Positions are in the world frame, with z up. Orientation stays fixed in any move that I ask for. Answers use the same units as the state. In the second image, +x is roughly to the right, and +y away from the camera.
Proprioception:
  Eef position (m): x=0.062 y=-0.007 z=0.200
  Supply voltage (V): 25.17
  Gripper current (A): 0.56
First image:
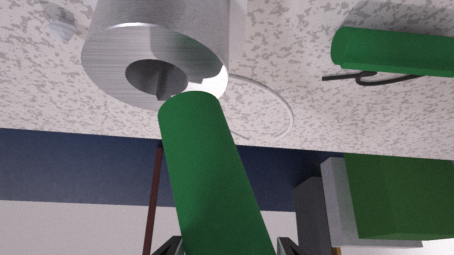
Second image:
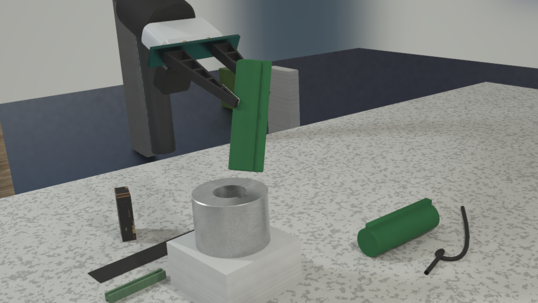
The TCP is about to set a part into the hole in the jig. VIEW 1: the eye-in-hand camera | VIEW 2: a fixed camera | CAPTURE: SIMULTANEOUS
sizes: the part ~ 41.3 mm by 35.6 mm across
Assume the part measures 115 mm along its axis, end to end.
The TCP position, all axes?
x=0.062 y=-0.007 z=0.200
